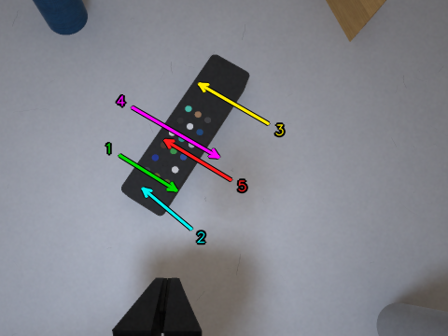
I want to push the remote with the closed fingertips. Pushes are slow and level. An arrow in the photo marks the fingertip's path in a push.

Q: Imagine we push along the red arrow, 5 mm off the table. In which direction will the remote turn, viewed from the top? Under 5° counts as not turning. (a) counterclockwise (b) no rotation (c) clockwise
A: c
